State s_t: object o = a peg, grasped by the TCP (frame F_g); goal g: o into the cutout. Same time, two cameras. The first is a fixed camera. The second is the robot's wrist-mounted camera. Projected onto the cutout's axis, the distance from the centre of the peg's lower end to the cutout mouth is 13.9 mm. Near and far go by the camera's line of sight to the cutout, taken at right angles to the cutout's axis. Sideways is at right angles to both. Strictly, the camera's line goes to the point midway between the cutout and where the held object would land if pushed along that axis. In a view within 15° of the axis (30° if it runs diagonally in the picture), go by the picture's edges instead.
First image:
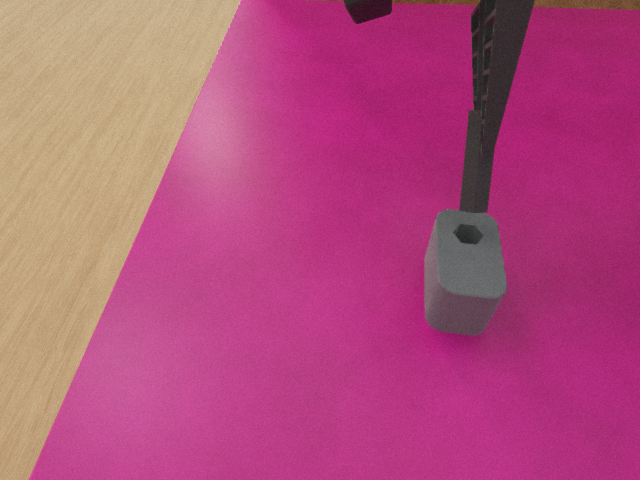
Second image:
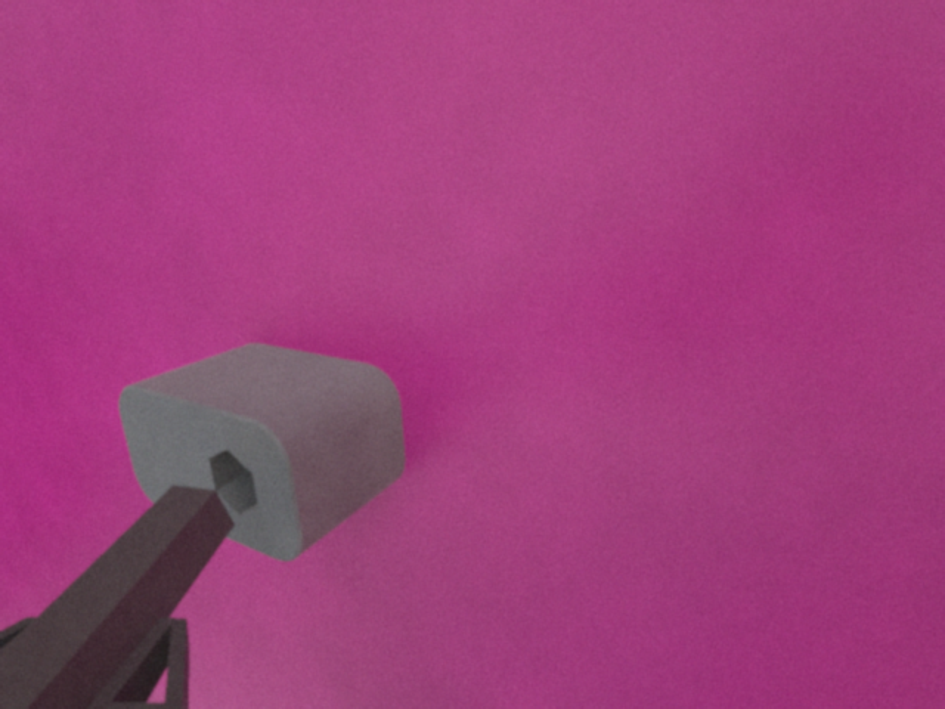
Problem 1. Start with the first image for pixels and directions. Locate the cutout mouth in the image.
[468, 234]

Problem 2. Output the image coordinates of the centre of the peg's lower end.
[473, 209]

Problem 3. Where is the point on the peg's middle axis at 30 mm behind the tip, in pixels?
[478, 154]

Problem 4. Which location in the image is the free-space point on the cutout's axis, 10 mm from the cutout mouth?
[472, 221]

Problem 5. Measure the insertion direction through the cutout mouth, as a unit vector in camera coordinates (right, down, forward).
[0.00, 0.66, 0.75]

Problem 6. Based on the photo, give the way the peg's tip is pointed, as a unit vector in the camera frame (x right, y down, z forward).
[0.00, 0.96, 0.29]

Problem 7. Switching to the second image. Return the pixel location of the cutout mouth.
[233, 482]

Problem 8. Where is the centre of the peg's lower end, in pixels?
[193, 519]

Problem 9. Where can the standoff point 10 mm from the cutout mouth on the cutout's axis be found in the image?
[193, 504]

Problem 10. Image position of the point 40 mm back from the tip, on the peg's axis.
[62, 673]

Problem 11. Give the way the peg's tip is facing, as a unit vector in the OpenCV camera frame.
[-0.02, -0.25, 0.97]

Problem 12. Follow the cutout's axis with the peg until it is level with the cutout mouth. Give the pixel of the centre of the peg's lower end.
[249, 486]

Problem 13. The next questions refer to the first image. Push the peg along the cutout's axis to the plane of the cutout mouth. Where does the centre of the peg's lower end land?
[466, 227]

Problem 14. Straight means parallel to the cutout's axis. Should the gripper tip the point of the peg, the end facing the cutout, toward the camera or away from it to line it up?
Away from it

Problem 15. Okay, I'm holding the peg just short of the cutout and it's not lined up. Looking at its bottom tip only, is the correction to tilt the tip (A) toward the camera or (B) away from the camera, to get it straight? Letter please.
B

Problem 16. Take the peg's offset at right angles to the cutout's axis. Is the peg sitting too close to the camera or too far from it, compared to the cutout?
Too far

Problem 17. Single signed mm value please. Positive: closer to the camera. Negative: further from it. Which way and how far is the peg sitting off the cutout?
-5

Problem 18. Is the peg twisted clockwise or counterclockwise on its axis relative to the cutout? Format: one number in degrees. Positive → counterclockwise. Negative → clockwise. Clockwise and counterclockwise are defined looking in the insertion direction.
+21

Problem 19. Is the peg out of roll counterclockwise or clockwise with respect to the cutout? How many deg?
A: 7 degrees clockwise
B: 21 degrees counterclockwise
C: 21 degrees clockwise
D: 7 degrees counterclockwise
B

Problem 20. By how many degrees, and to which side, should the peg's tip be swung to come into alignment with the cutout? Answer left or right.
14 degrees, left

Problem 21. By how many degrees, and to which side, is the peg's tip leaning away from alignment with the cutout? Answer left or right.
14 degrees, right

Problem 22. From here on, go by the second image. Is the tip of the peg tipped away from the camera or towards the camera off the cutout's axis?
Away

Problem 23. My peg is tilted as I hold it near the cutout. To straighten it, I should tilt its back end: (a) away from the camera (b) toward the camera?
a

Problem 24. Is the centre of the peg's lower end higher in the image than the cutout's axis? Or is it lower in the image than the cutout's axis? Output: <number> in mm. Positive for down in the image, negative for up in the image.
+3

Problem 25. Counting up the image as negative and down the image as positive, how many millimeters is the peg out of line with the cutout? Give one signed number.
+3 mm

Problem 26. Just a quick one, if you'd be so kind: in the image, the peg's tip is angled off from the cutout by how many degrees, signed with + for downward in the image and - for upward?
-13°

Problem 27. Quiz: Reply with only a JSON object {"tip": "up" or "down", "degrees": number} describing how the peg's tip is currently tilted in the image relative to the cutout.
{"tip": "up", "degrees": 13}
